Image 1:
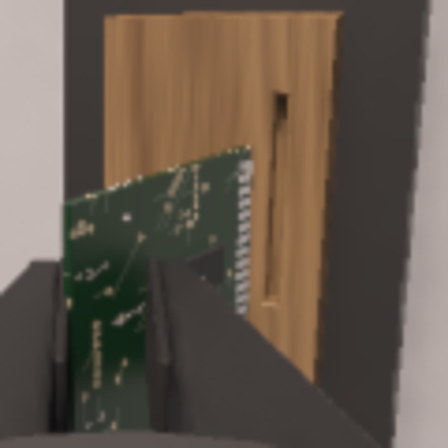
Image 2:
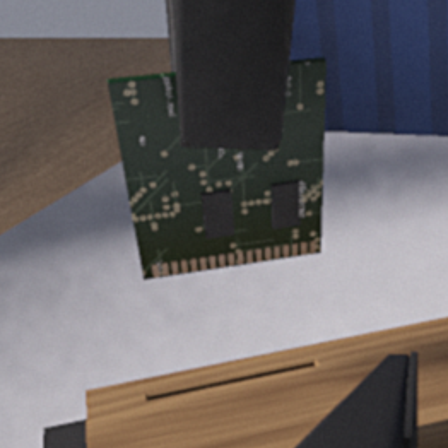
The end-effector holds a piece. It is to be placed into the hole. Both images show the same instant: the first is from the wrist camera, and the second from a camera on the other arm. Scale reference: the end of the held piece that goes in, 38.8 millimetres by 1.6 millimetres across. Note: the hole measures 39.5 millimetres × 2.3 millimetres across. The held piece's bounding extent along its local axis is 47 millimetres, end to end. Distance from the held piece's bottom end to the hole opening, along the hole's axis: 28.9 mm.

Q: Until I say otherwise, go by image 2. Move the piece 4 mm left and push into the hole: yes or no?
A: No. Tilt the piece's tail end 3 degrees left and 19 degrees to the far side, pivoting on its leading end. Then make that move, and guide it straight in.
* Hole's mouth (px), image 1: x=275, y=202
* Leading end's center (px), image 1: x=245, y=262
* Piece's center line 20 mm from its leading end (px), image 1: x=178, y=294
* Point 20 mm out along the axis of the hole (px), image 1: x=257, y=225
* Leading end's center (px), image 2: x=233, y=264
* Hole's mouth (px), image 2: x=233, y=379
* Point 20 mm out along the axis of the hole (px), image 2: x=220, y=303
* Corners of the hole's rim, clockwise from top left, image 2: x=147, y=394, x=314, y=359, x=316, y=364, x=148, y=399
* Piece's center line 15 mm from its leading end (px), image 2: x=229, y=210
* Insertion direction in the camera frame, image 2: [0.07, 0.85, 0.52]
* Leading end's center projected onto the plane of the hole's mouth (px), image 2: x=251, y=376
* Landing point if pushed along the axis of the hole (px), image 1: x=272, y=225
